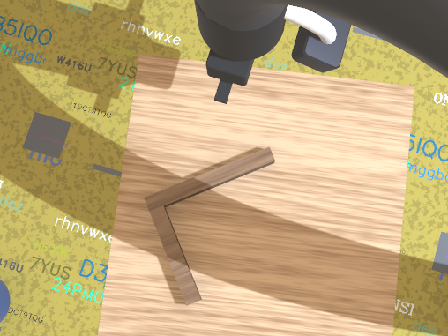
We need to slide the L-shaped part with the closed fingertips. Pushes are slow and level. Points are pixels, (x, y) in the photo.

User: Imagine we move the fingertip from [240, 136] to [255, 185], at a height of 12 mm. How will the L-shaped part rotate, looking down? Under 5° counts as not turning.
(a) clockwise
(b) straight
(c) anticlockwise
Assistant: a
